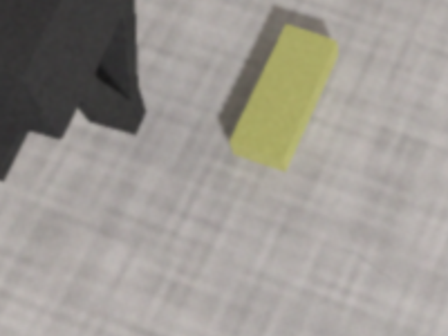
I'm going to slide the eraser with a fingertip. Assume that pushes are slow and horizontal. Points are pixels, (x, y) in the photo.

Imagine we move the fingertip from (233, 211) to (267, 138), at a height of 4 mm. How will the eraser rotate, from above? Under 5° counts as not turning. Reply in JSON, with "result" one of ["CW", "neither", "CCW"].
{"result": "neither"}
